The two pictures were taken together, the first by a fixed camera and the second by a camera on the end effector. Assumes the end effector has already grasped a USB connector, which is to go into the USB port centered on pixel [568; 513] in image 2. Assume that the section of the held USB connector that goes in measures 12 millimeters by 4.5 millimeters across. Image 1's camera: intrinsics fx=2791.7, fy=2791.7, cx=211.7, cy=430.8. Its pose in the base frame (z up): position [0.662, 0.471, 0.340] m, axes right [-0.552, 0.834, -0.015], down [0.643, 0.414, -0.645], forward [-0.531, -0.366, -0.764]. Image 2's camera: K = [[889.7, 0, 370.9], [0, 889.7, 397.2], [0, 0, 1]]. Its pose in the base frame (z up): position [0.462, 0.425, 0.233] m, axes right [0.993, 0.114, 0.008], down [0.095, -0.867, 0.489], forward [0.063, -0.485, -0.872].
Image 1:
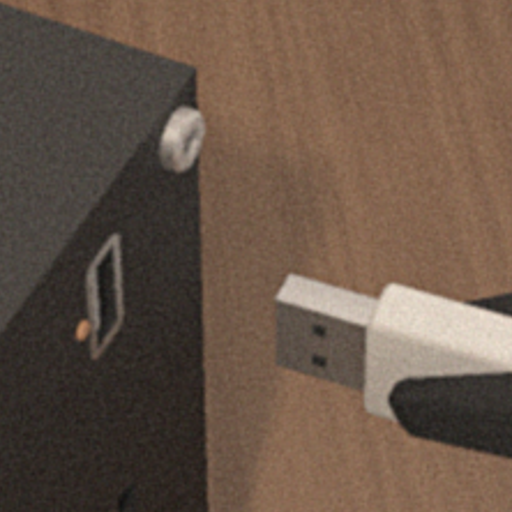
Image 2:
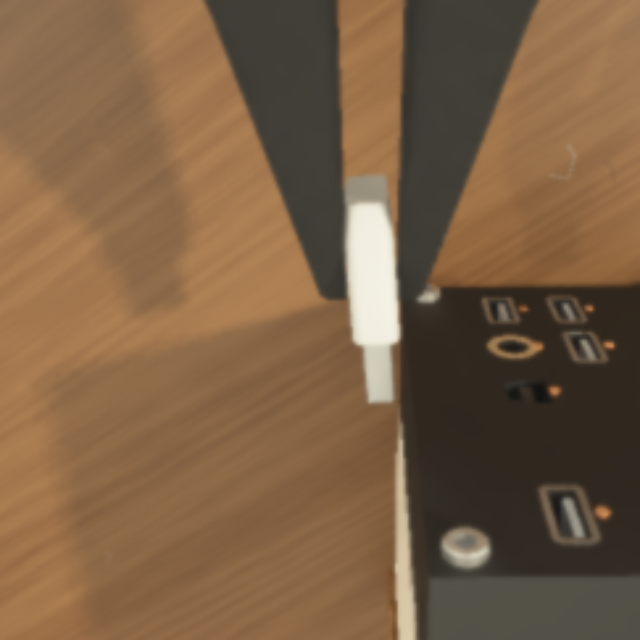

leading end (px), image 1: (281, 319)
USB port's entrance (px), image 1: (104, 297)
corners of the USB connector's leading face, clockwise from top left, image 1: (288, 271), (288, 340), (274, 366), (274, 297)
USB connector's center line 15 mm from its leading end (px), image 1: (400, 354)
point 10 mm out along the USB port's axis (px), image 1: (188, 327)
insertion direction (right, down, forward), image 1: [-0.89, -0.34, 0.30]
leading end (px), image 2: (380, 386)
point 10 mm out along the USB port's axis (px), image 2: (575, 458)
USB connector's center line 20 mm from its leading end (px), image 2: (372, 279)
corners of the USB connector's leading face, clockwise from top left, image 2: (367, 370), (392, 369), (394, 402), (367, 403)
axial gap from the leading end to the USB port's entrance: 7.3 mm
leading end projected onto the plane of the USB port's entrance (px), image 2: (380, 421)
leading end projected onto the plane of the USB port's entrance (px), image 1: (226, 299)
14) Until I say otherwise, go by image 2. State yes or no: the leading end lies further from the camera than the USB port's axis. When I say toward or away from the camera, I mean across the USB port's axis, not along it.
yes
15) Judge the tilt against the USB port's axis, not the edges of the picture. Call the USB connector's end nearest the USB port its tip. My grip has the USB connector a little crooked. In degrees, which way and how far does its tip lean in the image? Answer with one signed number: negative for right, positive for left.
-4°
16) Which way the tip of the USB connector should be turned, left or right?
It should be turned to the left.
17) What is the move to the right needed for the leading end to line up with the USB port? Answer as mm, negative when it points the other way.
31.7
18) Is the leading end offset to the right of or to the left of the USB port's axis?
left
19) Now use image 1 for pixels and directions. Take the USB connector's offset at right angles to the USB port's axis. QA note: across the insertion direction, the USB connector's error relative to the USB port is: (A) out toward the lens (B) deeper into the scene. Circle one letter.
B
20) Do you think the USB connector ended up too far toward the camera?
No
